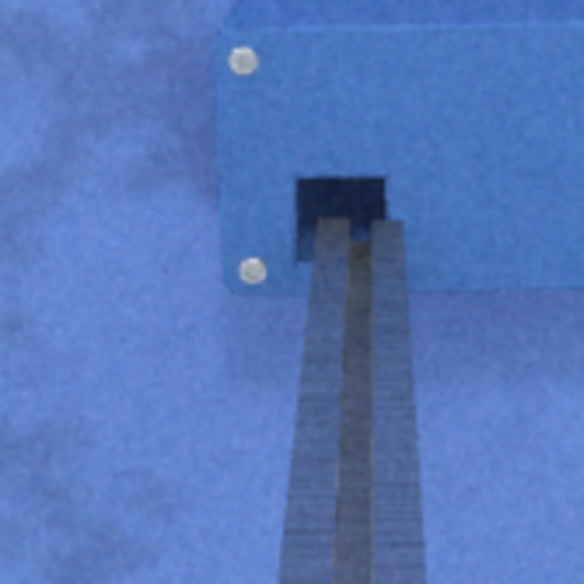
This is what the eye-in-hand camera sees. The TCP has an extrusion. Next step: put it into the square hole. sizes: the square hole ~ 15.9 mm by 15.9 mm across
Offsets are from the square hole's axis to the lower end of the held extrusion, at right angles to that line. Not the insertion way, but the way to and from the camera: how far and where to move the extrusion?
6.3 mm closer to the camera

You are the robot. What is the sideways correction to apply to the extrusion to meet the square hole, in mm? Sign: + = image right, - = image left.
-3.6 mm

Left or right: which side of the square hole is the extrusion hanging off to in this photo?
right

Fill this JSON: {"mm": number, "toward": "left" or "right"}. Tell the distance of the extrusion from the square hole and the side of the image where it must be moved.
{"mm": 3.6, "toward": "left"}
